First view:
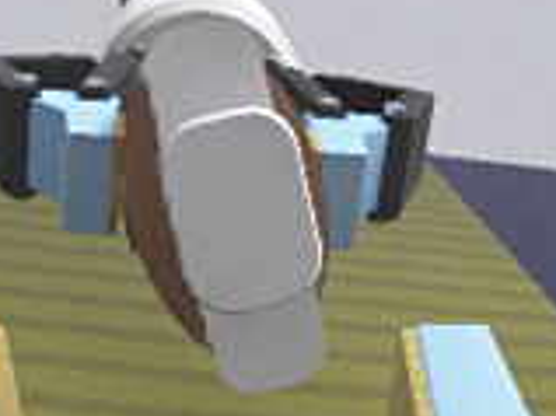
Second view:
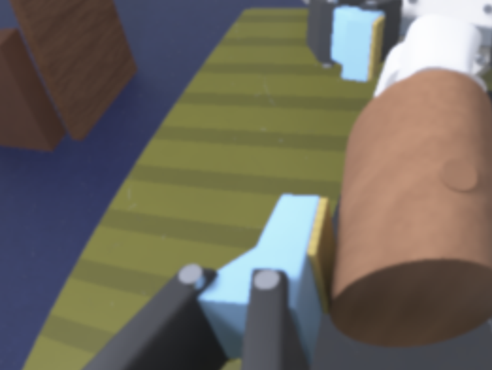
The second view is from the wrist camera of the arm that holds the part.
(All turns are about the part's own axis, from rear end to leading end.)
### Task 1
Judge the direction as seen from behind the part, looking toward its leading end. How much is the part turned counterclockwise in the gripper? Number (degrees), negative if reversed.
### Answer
-18

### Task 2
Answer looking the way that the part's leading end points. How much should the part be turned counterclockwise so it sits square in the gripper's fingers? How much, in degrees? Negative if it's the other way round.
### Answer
18

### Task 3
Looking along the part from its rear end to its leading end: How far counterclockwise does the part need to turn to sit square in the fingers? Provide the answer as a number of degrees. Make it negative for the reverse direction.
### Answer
18

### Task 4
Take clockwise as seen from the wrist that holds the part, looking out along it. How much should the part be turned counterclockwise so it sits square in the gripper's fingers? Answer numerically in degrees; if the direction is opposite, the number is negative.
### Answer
18
